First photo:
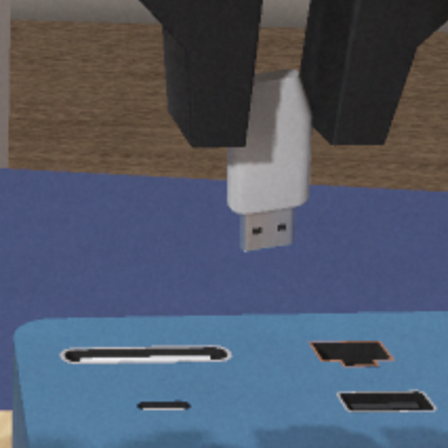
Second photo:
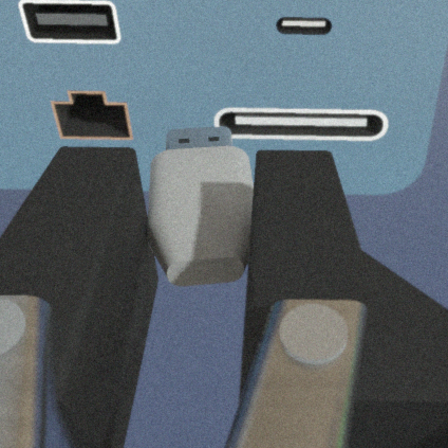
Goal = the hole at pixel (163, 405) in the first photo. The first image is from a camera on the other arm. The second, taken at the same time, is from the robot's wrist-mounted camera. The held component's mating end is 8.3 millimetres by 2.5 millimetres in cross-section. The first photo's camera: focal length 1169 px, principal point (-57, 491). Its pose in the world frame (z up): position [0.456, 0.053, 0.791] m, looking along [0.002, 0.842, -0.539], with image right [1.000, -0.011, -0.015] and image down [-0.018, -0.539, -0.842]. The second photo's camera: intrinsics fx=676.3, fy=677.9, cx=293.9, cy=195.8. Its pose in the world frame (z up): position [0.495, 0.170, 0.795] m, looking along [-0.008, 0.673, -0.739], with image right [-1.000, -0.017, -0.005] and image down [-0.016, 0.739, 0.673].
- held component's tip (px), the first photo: (267, 245)
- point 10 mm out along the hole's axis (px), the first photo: (169, 350)
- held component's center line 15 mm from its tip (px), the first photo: (269, 152)
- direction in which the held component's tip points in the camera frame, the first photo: [0.15, 0.76, 0.63]
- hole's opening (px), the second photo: (304, 26)
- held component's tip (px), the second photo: (199, 135)
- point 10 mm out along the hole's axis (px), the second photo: (304, 59)
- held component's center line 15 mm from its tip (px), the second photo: (202, 204)
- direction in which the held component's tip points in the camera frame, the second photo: [-0.14, -0.58, 0.80]
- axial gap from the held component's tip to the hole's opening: 26.8 mm
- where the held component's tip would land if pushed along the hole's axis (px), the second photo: (217, 31)
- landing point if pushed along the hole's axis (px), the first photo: (245, 400)
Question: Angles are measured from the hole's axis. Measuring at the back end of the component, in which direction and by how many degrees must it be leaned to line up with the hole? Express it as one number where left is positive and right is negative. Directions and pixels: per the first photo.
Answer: -6°
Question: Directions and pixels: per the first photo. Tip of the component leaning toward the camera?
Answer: No
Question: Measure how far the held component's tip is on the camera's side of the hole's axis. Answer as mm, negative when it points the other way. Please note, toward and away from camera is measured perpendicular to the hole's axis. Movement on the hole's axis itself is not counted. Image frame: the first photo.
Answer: -4.6
